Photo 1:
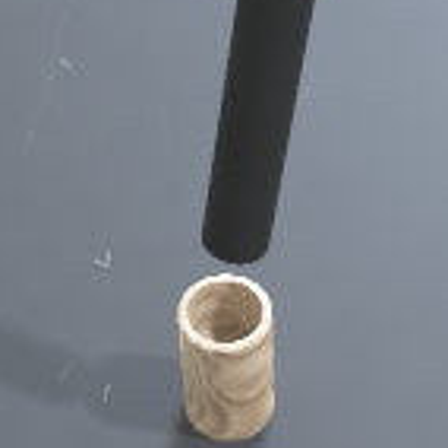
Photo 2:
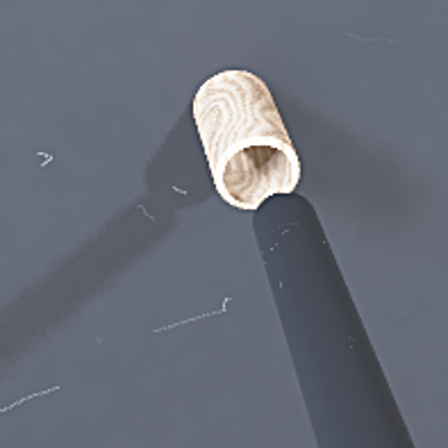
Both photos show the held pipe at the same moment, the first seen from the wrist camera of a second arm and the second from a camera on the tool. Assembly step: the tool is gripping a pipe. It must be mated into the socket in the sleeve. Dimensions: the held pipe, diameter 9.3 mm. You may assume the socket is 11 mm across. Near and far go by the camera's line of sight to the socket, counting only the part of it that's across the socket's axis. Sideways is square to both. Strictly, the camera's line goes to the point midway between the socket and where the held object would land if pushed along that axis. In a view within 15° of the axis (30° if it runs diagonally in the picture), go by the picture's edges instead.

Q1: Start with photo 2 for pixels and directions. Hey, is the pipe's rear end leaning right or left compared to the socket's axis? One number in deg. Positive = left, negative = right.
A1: 0
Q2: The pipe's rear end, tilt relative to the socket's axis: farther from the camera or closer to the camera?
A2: closer
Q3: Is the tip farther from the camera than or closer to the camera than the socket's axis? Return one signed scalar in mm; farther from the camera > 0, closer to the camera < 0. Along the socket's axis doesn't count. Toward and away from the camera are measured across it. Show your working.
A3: Photo 2: tip at [284, 221], socket at [257, 174]
Photo 1: tip at [235, 239], socket at [224, 311]
Let g be the gap along the axis, d the offset away from photo 2's camera, and s the offset to the right in photo 2
s ≈ 1.3 mm
In photo 2 it looks 7.7 mm out along the axis: 0.54 g + 0.84 d = 7.7
In photo 1 it looks 9.5 mm out along the axis: 0.59 g - 0.5 d - 0.63 s = 9.5
Solving: g = 16.4 mm, d = -1.3 mm
So: -1.3
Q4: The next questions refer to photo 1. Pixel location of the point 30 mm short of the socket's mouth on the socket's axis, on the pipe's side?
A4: [217, 173]
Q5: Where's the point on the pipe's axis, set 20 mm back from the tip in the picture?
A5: [254, 126]
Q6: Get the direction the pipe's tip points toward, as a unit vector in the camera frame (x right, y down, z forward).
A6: [-0.17, 0.61, 0.78]
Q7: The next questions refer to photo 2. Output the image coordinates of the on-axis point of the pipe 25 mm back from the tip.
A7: [310, 294]
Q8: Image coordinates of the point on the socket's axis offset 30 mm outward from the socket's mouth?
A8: [298, 286]
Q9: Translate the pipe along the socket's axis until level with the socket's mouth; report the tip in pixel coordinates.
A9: [263, 164]
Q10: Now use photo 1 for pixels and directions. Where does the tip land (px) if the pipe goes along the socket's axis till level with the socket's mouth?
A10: [238, 312]
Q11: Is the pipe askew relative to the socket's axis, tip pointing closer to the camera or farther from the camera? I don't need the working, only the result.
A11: closer
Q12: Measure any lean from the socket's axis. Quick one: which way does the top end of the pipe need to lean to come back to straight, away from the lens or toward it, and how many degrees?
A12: Toward the lens, 8°
